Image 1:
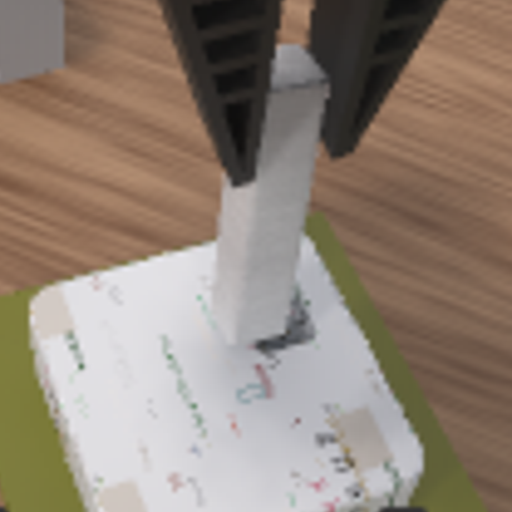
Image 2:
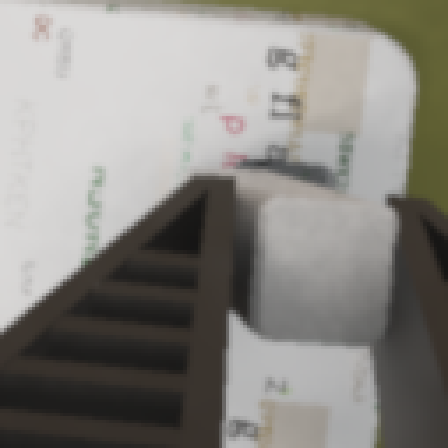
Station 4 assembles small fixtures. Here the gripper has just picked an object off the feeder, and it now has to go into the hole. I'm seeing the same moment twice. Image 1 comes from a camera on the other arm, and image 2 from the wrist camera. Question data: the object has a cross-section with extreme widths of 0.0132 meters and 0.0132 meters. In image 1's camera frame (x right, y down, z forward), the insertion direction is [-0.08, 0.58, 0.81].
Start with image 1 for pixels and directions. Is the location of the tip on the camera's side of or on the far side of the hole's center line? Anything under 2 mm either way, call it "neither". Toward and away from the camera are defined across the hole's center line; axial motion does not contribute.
camera's side

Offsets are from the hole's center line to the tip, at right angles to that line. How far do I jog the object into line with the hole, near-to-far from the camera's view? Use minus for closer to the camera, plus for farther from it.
+4.1 mm

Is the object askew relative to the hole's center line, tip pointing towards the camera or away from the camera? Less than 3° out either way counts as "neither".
towards

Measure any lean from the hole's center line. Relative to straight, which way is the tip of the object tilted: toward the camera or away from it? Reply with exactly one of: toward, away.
toward

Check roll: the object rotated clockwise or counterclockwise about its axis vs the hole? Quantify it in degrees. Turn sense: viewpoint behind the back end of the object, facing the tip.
0°

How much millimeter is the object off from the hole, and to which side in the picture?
6.2 mm to the left

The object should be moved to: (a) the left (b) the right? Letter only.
b

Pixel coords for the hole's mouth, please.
(277, 321)

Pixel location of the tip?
(247, 320)

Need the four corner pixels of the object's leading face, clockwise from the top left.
(211, 307), (262, 296), (284, 334), (232, 346)

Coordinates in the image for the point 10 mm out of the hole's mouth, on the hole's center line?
(282, 293)

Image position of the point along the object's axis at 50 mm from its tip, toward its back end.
(274, 129)

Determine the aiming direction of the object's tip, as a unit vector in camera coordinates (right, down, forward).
[-0.09, 0.70, 0.71]

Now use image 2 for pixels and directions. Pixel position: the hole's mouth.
(280, 213)

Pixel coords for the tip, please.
(226, 218)

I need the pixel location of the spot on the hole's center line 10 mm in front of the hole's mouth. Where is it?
(287, 229)

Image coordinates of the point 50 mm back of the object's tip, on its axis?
(297, 257)

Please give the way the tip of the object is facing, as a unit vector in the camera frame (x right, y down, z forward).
[-0.13, 0.02, 0.99]

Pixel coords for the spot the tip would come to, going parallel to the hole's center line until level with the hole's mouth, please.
(224, 212)

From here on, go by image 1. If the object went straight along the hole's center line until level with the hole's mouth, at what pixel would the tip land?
(246, 332)

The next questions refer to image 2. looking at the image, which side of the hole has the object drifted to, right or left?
left
